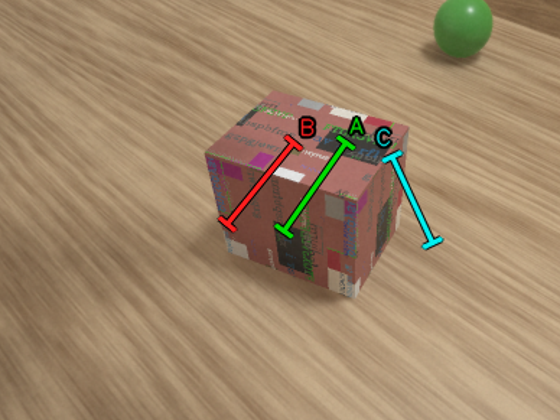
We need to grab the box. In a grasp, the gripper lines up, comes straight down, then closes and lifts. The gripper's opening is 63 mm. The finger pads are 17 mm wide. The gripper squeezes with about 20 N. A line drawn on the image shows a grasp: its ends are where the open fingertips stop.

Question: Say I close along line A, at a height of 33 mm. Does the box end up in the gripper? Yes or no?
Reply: Yes
